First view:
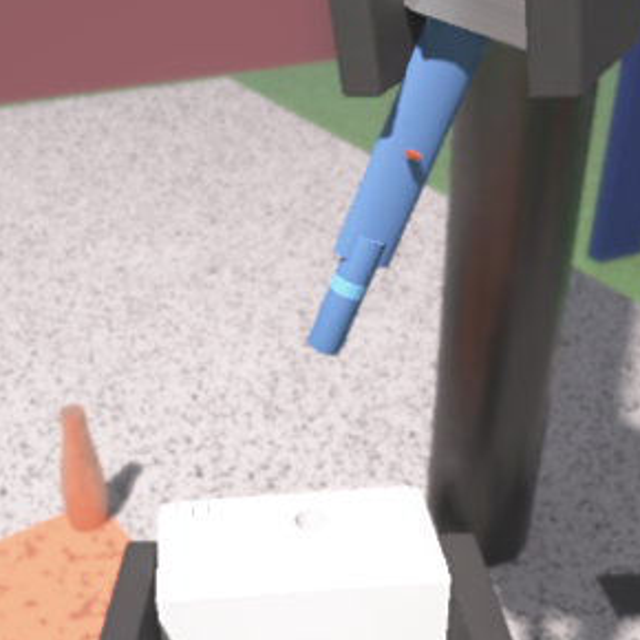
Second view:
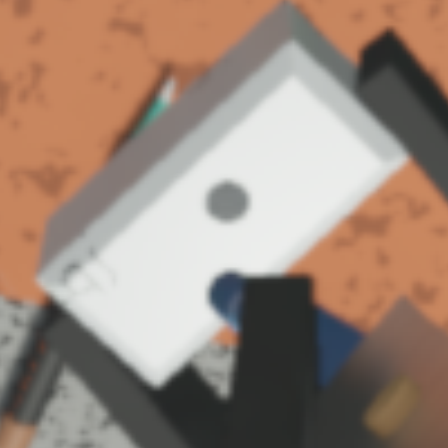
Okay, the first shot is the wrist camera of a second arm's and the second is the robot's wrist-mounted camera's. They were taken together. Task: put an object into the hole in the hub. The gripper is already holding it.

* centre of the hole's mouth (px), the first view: [311, 519]
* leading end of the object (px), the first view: [323, 346]
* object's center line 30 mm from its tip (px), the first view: [425, 105]
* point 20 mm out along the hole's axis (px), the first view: [310, 391]
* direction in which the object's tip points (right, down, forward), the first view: [-0.31, 0.85, 0.43]
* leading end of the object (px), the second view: [229, 293]
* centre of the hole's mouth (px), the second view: [227, 201]
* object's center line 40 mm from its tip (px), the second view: [391, 413]
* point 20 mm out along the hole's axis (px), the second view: [231, 298]
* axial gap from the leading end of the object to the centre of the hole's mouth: 24.8 mm
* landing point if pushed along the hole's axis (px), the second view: [225, 174]
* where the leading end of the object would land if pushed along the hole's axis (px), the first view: [323, 507]
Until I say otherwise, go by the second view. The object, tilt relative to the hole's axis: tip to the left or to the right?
left
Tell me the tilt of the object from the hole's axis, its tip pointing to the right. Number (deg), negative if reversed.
-15
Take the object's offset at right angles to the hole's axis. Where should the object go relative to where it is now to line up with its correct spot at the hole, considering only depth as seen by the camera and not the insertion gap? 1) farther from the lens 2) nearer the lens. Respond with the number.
1
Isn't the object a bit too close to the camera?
Yes
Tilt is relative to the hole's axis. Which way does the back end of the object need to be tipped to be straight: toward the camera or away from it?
The back end needs to be tipped away from the camera.
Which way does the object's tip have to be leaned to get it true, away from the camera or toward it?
Toward
